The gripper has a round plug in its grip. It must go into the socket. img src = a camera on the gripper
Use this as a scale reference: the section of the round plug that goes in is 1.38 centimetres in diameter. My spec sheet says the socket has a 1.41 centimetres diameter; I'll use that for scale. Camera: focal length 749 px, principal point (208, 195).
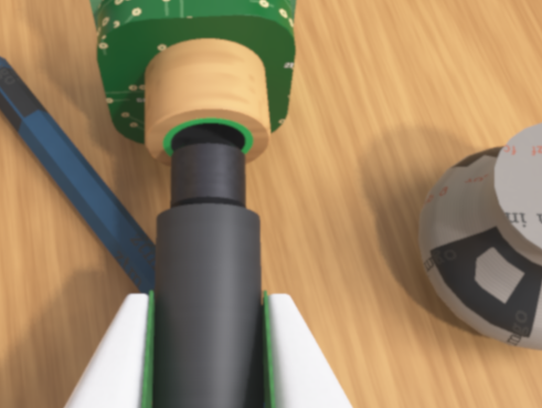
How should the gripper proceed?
Swing the round plug's tail end 3° right and 9° closer to the camera, pivoting on its tip. Then guide it straight in.
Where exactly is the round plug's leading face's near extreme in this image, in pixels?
(207, 137)
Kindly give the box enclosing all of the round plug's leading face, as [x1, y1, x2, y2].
[182, 137, 234, 156]
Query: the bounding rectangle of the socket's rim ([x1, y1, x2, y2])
[170, 122, 245, 162]
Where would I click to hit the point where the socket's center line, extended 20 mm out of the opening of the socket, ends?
(212, 241)
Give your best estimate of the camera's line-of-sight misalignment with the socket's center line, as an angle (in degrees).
58°
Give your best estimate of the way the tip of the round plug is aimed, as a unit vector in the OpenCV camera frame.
[0.00, -0.95, 0.32]
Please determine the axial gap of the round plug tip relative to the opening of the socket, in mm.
0.9 mm
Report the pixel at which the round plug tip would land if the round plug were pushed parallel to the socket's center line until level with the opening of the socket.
(208, 143)
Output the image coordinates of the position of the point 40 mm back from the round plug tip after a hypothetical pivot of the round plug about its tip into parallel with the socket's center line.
(218, 359)
